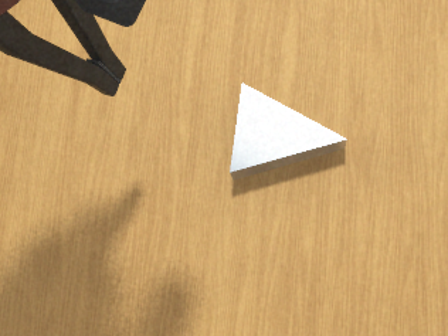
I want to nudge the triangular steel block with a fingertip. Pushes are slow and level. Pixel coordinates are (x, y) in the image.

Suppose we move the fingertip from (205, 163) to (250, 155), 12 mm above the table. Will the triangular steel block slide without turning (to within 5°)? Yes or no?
No
